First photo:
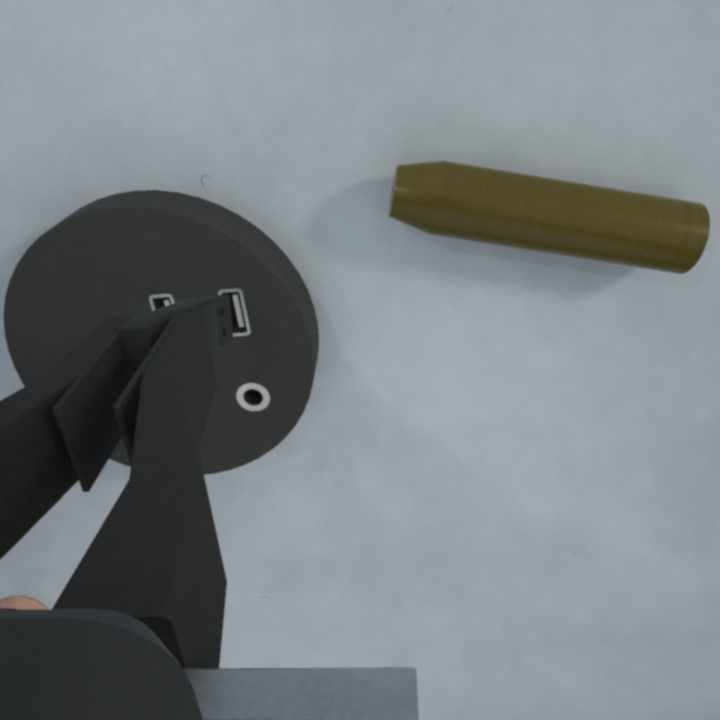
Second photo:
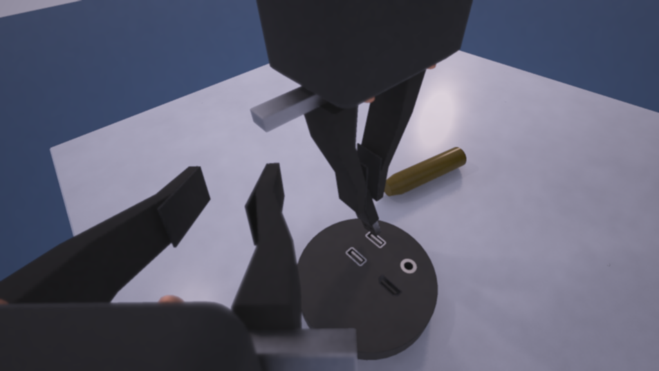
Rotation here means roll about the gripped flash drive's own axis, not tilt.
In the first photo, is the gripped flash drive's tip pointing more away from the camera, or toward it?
Away
